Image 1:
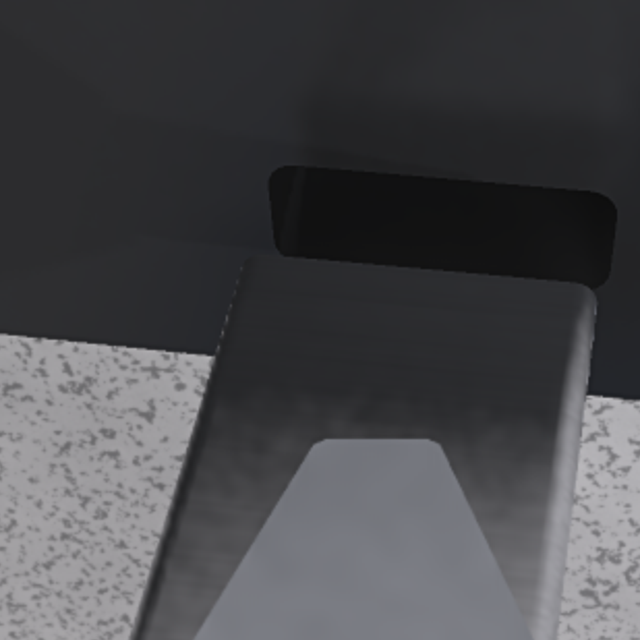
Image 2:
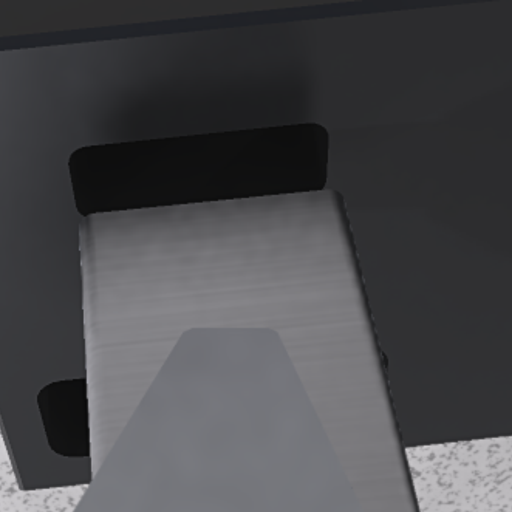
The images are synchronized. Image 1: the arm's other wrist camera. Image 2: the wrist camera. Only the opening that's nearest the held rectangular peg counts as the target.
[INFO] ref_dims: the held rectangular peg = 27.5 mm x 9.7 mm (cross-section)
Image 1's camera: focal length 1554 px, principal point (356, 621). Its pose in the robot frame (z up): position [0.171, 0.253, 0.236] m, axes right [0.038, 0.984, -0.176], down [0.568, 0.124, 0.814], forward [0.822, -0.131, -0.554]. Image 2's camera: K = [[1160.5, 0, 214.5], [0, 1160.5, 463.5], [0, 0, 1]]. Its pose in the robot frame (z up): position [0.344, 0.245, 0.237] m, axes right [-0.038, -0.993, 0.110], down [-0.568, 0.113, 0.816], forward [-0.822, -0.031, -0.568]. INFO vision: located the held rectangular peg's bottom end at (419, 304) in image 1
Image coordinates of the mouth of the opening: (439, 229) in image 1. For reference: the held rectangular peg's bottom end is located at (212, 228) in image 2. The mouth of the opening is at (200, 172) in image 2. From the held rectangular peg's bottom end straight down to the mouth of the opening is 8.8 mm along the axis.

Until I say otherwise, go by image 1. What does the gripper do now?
It's lined up and straight, so push it straight in.
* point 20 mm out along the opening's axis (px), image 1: (400, 410)
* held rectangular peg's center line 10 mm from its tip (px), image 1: (399, 398)
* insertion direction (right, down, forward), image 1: [0.18, -0.81, 0.55]
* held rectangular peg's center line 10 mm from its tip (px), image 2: (222, 297)
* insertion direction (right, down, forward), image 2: [-0.11, -0.82, 0.57]
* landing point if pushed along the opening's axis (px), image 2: (203, 172)
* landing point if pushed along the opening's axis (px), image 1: (435, 229)
